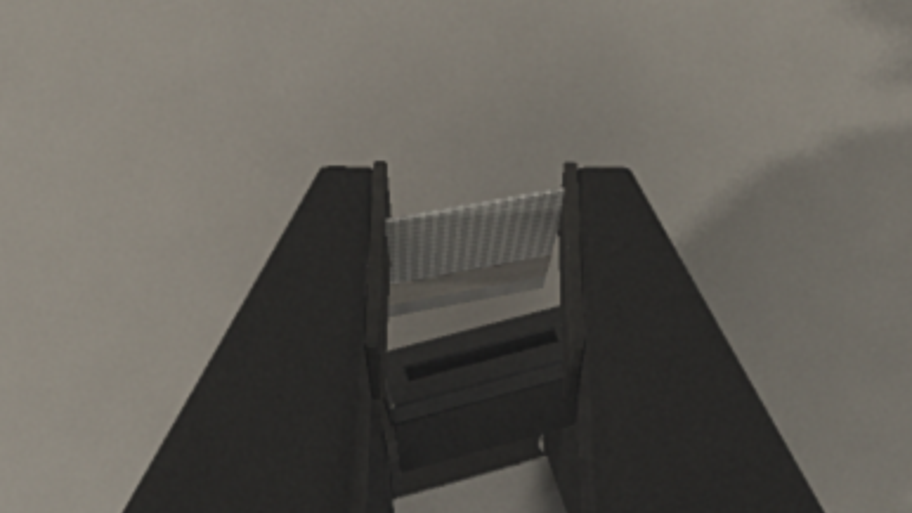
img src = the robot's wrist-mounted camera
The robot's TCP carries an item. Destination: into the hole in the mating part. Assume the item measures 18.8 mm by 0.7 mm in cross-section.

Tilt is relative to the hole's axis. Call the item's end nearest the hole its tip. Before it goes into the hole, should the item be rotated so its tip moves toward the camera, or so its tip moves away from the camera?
It should be rotated so its tip moves toward the camera.
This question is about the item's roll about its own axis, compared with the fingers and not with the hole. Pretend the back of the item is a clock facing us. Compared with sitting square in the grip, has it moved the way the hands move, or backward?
It has moved backward, 13°.
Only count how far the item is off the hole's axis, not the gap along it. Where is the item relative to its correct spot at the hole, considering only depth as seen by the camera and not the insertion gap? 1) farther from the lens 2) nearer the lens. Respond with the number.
1
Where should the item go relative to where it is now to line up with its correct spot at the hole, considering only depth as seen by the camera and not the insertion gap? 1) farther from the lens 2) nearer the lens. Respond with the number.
2
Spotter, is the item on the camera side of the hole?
No
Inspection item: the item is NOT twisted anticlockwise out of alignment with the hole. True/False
True
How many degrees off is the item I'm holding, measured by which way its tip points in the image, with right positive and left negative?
-2°
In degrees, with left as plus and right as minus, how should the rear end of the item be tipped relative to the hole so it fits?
+2°
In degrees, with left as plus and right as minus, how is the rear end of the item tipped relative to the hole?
-2°
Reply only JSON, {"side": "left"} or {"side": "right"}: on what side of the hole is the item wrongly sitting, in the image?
{"side": "left"}
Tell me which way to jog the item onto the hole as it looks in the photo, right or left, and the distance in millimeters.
Right, 2.4 millimeters
